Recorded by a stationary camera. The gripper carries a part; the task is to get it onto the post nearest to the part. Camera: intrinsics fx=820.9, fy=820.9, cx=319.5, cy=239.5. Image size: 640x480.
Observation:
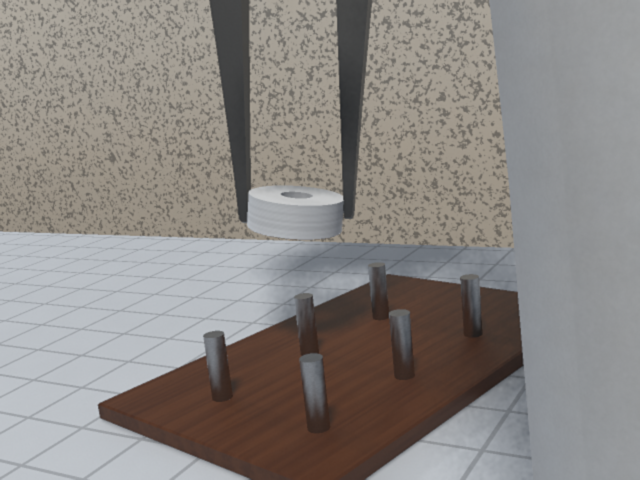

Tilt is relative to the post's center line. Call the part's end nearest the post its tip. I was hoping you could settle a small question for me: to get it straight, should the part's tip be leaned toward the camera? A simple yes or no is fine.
Yes

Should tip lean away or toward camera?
toward

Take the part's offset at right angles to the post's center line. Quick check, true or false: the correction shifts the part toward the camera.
True

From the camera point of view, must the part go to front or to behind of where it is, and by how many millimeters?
To front, 17 mm

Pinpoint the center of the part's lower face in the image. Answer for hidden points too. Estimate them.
(294, 227)

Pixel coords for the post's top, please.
(303, 296)

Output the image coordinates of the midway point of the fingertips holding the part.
(296, 220)

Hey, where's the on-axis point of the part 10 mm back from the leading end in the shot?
(295, 207)

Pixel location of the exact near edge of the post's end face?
(303, 298)

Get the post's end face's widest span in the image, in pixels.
19

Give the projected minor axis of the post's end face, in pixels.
6

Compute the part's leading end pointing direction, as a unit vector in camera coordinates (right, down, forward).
[-0.07, 0.97, 0.25]

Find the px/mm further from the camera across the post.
0.6

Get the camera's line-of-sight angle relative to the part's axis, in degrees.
76

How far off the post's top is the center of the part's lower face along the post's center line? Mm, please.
29 mm

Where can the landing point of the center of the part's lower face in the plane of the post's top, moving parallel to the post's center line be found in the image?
(301, 286)
